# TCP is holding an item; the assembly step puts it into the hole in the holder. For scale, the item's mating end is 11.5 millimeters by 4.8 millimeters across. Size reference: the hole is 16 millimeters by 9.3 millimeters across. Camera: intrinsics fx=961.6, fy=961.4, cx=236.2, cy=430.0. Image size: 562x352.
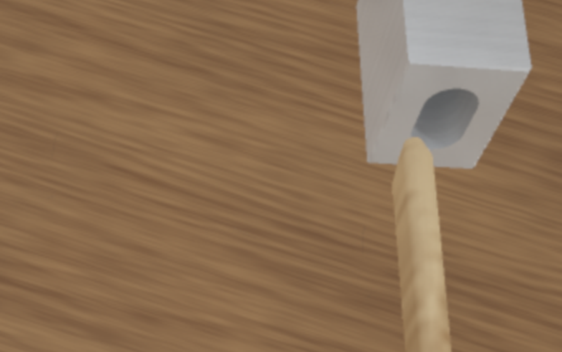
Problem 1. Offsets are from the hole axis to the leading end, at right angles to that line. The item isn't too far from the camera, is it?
No, it isn't.
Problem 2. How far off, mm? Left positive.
5.9 mm
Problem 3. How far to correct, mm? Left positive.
-5.9 mm
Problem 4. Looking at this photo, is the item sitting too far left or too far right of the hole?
It's sitting too far left.
